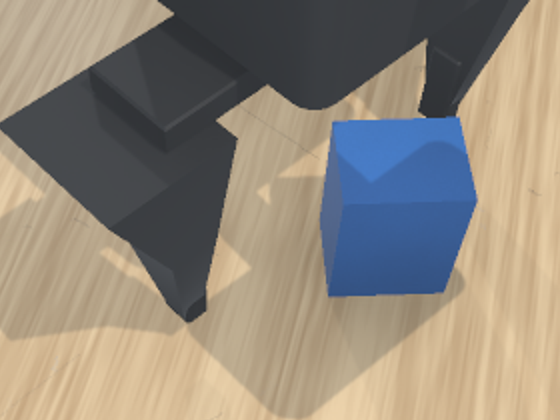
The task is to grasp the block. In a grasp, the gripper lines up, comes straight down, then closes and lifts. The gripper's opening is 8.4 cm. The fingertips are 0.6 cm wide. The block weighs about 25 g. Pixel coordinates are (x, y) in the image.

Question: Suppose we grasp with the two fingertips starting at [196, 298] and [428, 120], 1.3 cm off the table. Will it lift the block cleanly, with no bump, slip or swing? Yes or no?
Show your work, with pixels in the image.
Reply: Way in: clear.
The fingers overlap it by 2.4 cm from their tips.
They meet a corner or a slope.
That's too steep for friction to hold.
Answer: No
